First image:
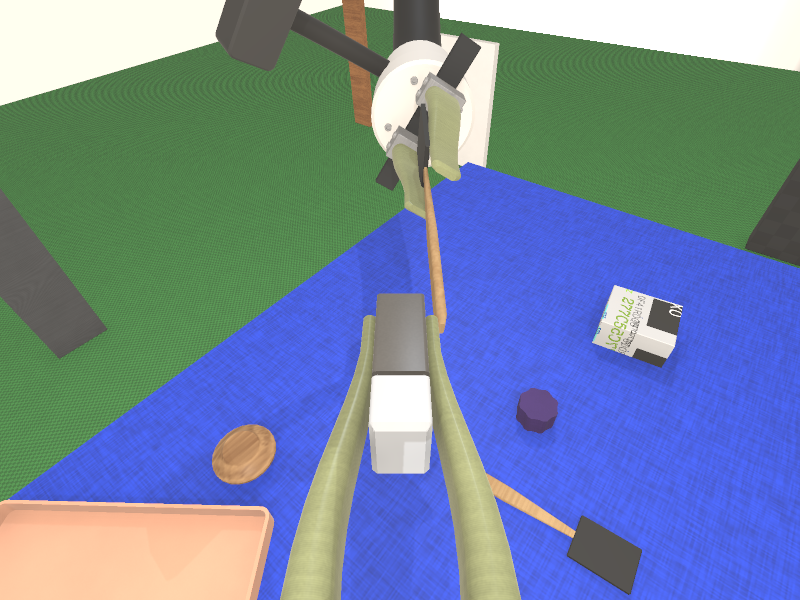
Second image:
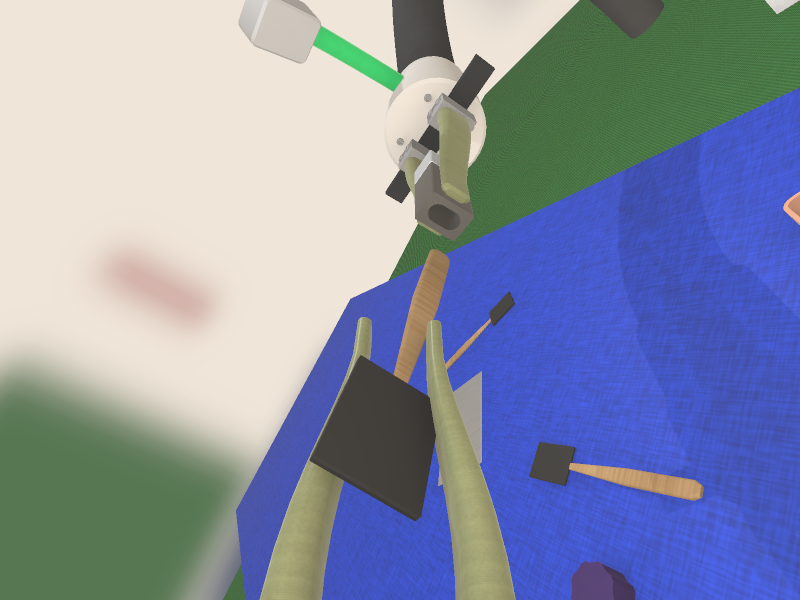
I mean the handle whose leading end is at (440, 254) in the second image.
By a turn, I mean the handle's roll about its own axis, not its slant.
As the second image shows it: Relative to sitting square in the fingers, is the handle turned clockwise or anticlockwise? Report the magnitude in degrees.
29° clockwise
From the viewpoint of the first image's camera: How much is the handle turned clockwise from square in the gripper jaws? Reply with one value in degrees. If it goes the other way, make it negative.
-29
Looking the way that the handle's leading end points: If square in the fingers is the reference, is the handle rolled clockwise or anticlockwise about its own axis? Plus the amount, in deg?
29° clockwise
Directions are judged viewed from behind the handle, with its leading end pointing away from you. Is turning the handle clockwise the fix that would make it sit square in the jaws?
no
